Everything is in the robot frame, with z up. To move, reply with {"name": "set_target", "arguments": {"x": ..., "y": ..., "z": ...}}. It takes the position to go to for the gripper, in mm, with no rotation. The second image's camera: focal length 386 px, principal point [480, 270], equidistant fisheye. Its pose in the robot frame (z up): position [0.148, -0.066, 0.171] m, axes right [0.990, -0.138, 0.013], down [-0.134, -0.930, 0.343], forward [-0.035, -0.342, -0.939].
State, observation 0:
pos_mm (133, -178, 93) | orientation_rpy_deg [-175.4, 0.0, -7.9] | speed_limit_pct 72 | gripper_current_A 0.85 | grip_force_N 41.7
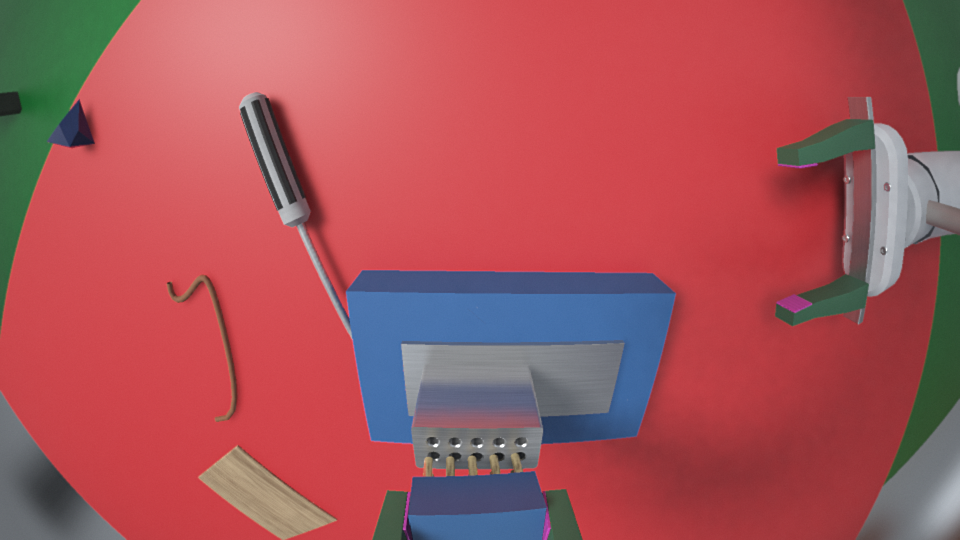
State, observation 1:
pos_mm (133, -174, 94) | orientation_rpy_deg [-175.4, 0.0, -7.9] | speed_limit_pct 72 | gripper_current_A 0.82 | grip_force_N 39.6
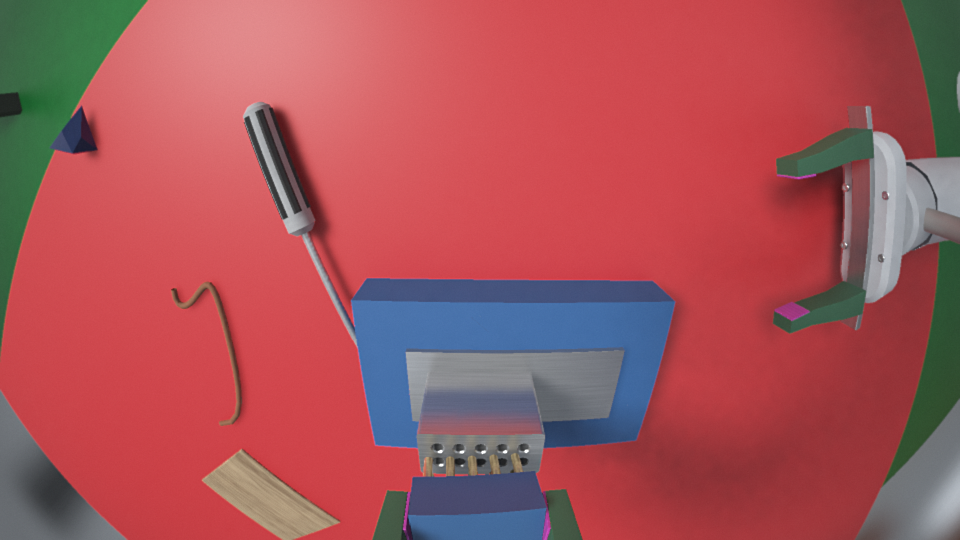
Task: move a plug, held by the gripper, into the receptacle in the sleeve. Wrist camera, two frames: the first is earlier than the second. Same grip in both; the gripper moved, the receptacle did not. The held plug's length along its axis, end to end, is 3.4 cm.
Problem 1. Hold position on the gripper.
{"name": "set_target", "arguments": {"x": 133, "y": -174, "z": 94}}
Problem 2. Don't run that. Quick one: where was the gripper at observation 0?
(133, -178, 93)
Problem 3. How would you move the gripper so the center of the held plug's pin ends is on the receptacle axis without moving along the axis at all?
{"name": "set_target", "arguments": {"x": 137, "y": -172, "z": 94}}
